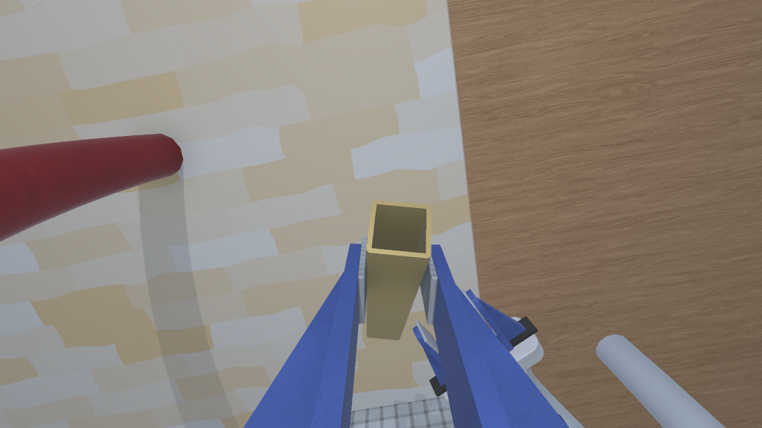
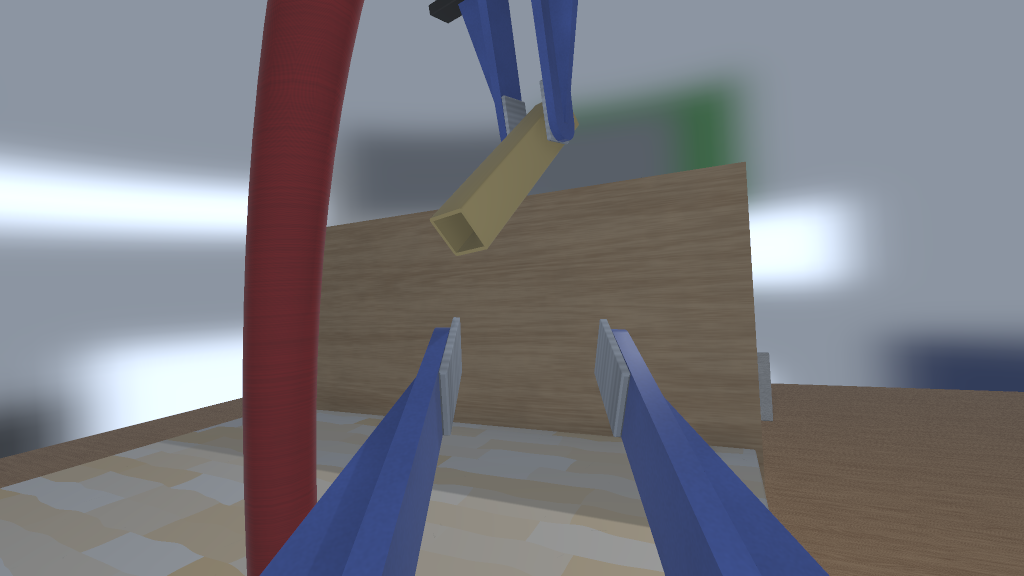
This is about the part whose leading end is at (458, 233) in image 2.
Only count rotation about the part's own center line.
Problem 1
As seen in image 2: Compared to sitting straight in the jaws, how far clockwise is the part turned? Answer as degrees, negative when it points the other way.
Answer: -5

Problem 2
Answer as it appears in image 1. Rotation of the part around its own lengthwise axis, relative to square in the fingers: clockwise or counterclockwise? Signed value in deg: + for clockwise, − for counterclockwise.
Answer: 5

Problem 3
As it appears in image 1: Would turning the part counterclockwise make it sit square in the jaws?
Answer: Yes
